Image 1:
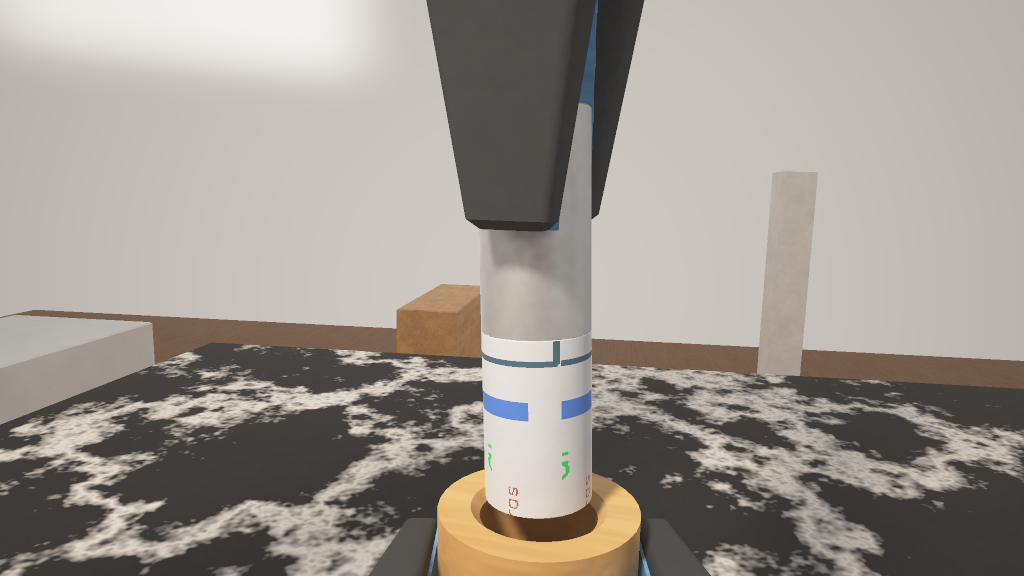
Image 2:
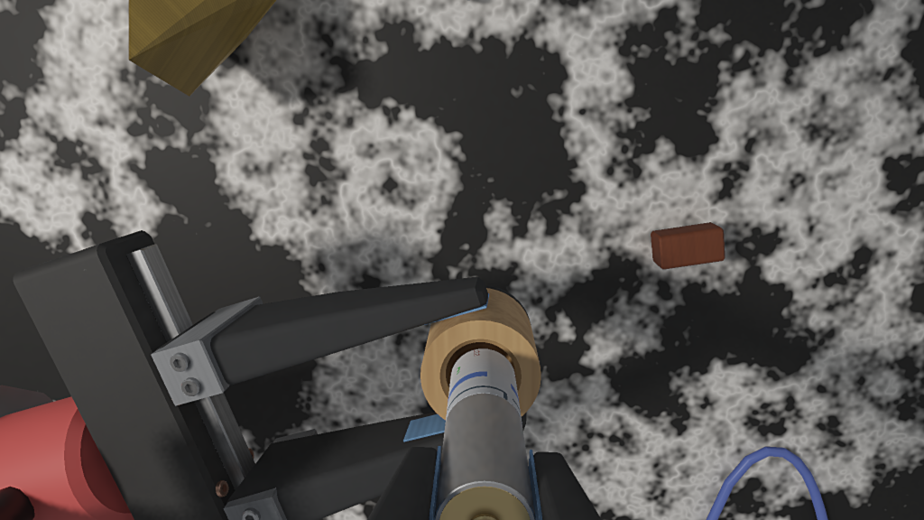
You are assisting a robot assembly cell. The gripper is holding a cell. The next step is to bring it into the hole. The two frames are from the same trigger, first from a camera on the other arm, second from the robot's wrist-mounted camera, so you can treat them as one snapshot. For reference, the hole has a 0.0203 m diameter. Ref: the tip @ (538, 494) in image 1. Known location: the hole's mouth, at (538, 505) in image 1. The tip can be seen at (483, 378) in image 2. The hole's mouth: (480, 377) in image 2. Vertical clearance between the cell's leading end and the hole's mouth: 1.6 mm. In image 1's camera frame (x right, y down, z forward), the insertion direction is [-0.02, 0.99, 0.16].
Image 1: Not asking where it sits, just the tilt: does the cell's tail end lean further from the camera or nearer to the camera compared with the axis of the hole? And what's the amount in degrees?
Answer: 1° further
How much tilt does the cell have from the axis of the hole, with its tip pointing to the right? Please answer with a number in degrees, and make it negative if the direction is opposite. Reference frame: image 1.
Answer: 2
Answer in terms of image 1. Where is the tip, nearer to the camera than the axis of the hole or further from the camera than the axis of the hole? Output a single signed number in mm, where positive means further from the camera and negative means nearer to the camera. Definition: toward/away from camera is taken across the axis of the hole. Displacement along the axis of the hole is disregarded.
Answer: 0.7
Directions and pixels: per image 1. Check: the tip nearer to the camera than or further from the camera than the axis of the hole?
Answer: further
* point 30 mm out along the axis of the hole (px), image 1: (543, 334)
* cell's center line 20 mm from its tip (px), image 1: (537, 382)
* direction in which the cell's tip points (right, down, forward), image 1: [0.02, 0.99, 0.14]
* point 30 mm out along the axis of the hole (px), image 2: (480, 433)
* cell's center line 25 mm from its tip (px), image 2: (483, 420)
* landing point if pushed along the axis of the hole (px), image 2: (483, 376)
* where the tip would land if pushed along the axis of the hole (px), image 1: (538, 503)
